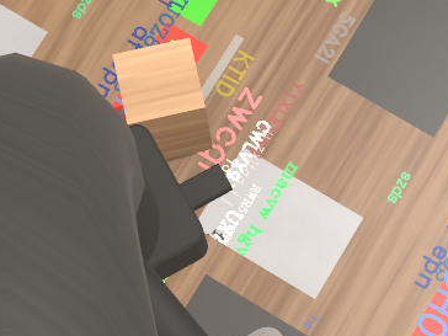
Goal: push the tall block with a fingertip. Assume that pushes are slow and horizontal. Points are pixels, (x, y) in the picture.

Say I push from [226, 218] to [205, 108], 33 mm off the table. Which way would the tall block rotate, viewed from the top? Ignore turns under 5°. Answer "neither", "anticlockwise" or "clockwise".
anticlockwise
